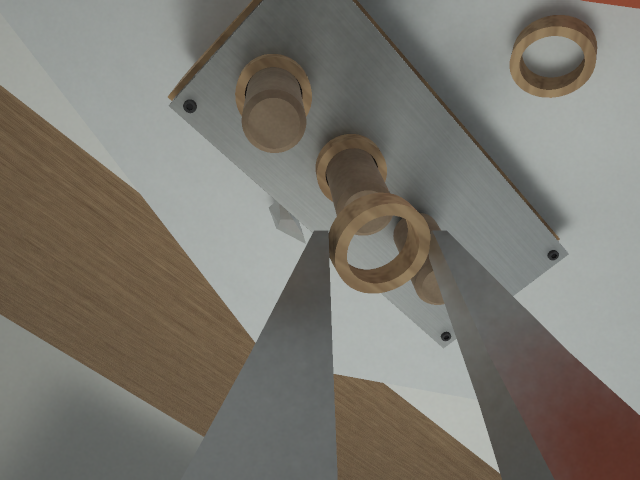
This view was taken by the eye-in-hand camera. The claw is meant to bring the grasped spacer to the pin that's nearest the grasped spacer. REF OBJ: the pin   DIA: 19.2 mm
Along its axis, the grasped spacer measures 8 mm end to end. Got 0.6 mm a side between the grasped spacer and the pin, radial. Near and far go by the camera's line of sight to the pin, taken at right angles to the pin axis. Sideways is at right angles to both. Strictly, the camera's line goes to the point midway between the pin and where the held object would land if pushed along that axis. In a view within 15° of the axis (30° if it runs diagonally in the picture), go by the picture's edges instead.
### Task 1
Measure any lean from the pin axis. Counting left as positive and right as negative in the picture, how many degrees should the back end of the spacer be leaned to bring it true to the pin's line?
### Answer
10°

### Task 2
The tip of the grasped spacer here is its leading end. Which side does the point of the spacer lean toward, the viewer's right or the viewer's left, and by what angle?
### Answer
The viewer's left, 10°

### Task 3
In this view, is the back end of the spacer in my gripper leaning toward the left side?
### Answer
No

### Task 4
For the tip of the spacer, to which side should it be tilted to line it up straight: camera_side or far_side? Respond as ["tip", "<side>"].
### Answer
["tip", "far_side"]

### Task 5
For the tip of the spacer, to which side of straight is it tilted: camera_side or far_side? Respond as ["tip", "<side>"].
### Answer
["tip", "camera_side"]

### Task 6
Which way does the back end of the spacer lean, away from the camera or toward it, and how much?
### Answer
Away from the camera, 4 degrees.

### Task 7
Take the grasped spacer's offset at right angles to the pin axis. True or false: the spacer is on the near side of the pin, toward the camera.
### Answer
True

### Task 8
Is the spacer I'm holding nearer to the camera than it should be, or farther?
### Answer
It's nearer than it should be.
